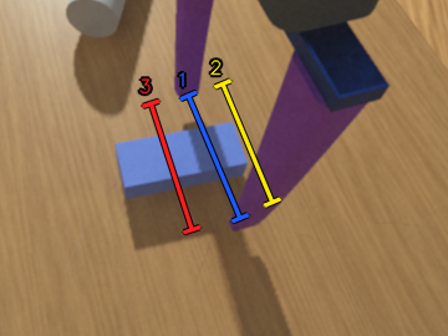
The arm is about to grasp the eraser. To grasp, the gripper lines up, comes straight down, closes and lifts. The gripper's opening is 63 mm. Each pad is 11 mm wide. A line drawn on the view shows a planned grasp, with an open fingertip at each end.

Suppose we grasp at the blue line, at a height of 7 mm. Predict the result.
It's held firmly, and lifts cleanly.
